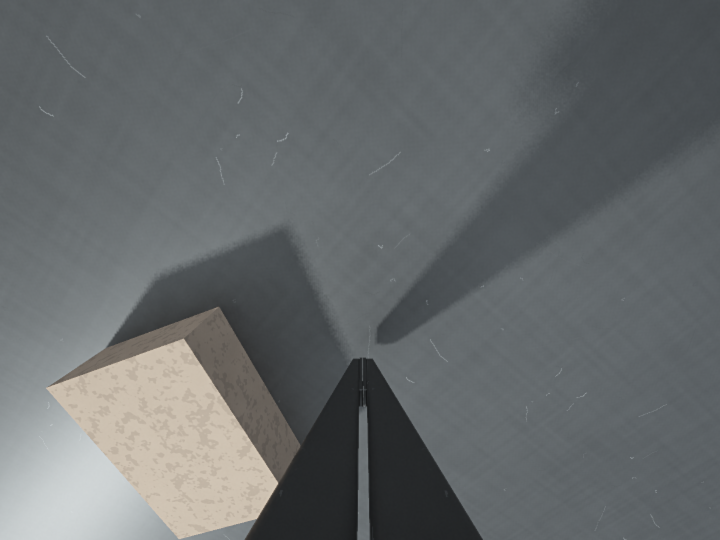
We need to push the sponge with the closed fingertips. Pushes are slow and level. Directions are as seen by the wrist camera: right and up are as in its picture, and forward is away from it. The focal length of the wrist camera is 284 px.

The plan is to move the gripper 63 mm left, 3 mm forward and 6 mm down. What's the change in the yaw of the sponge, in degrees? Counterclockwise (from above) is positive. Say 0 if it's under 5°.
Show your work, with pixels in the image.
The push goes from [362, 364] to [220, 376].
In the image, it goes mostly left.
The center of mass is at [198, 427]. Projected to the push's height, it's at [205, 416].
The push's line passes above the center of mass.
Pushing left, above the center of mass, turns it counterclockwise.
Answer: 19
